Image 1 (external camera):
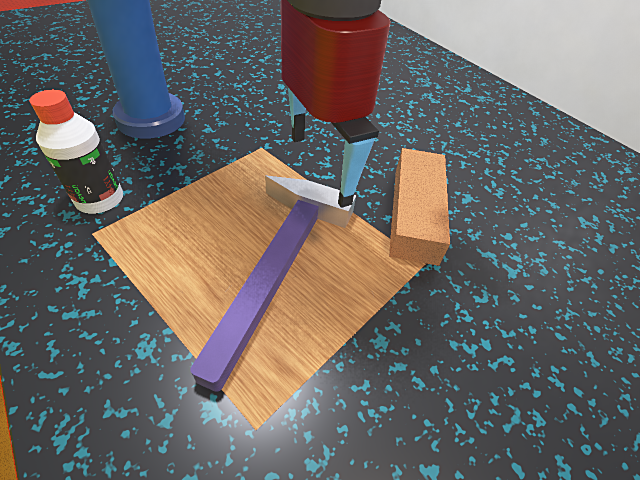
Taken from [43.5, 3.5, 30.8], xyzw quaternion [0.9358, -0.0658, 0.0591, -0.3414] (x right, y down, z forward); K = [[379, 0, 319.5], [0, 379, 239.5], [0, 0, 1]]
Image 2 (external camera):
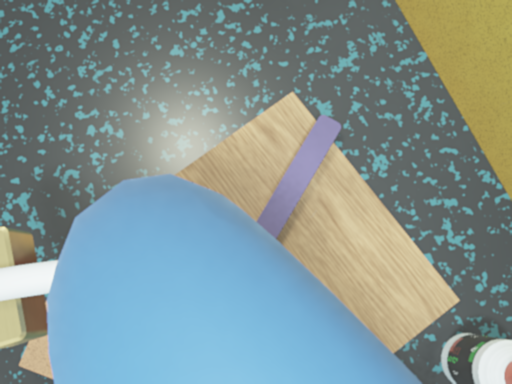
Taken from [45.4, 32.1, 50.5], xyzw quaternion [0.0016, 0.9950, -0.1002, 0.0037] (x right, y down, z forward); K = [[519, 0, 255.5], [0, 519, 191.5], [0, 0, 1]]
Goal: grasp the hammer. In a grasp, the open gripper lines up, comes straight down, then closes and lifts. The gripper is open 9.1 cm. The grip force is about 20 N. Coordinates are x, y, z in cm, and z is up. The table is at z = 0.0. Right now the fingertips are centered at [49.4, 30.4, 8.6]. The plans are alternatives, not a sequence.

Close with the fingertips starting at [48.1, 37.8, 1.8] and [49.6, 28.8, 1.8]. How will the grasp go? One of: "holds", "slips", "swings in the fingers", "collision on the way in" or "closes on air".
holds

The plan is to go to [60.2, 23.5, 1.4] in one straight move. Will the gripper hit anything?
Yes.

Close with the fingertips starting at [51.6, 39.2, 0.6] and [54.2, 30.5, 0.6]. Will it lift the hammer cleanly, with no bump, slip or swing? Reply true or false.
false
